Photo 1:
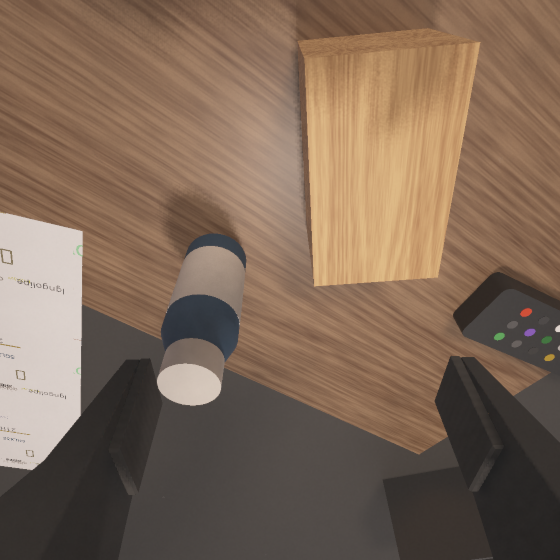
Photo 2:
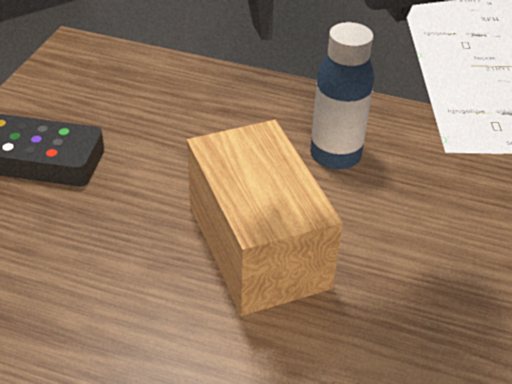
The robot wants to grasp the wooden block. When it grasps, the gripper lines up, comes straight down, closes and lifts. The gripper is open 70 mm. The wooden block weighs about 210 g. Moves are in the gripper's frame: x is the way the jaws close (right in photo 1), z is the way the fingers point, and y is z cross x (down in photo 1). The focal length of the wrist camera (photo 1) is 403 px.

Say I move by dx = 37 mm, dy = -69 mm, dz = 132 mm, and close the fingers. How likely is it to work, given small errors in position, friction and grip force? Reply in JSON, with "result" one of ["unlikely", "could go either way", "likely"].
{"result": "likely"}

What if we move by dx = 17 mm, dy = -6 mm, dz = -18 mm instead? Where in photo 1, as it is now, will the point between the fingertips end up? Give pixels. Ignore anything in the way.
(390, 427)

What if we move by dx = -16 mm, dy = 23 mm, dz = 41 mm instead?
(246, 332)

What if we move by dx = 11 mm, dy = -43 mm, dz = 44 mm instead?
(338, 148)

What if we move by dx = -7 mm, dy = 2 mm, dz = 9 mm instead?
(271, 359)

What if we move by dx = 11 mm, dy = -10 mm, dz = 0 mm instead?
(348, 351)

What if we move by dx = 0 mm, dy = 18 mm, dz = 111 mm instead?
(287, 226)

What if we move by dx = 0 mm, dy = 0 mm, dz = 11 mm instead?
(297, 348)

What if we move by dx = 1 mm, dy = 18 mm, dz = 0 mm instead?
(302, 423)
